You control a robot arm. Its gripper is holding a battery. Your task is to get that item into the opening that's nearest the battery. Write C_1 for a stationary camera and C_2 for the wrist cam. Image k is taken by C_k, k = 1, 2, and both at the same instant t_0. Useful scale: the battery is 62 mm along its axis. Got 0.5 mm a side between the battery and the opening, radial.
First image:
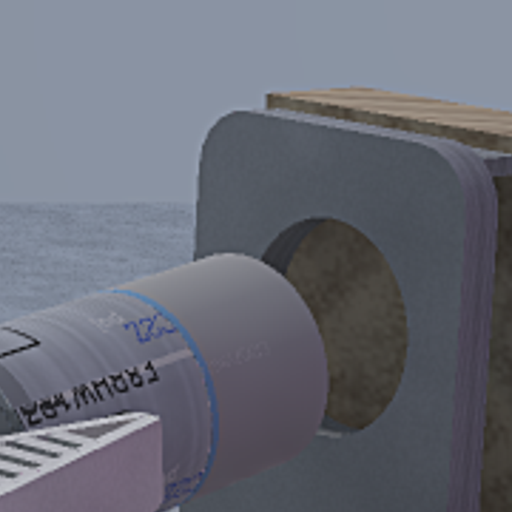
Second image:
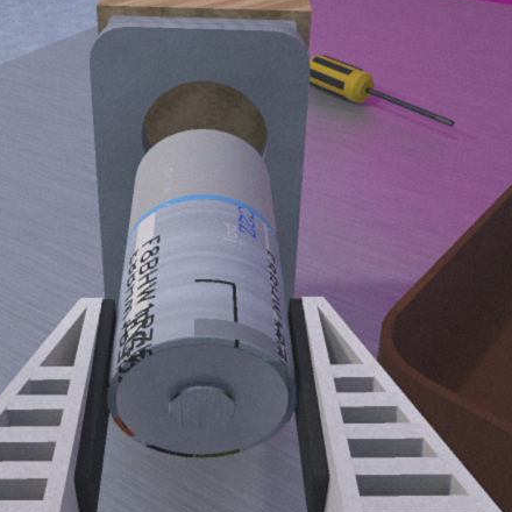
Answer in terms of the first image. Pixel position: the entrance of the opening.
(326, 326)

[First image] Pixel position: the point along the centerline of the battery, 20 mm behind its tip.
(155, 393)

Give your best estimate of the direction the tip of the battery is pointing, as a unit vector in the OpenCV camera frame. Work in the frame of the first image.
[0.59, -0.15, 0.79]

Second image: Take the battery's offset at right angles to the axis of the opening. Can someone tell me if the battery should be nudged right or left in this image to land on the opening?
It should be nudged left.

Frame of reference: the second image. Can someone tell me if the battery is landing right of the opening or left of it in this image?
It's landing right of it.

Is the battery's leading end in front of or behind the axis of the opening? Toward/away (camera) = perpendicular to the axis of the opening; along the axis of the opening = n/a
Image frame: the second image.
behind

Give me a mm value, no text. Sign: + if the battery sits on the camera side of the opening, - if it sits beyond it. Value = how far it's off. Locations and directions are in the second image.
-3

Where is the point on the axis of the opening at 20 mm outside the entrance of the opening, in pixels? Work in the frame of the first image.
(234, 341)

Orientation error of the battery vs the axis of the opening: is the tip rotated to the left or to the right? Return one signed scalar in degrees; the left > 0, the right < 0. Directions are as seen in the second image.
5

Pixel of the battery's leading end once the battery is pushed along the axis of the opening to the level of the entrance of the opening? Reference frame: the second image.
(207, 149)

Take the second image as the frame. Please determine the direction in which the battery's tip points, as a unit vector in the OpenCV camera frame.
[-0.02, -0.51, 0.86]

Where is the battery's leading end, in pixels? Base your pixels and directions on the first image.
(245, 359)

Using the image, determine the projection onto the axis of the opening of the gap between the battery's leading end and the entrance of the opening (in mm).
18

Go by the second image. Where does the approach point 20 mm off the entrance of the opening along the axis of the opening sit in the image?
(198, 177)

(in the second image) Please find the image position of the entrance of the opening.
(204, 139)

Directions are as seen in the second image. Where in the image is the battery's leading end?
(202, 184)

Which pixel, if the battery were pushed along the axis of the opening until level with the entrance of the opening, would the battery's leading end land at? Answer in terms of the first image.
(328, 346)

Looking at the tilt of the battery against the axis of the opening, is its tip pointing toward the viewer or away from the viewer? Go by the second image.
toward

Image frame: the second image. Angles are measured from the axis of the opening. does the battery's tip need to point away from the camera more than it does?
yes

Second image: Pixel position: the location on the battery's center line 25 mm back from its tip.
(202, 255)
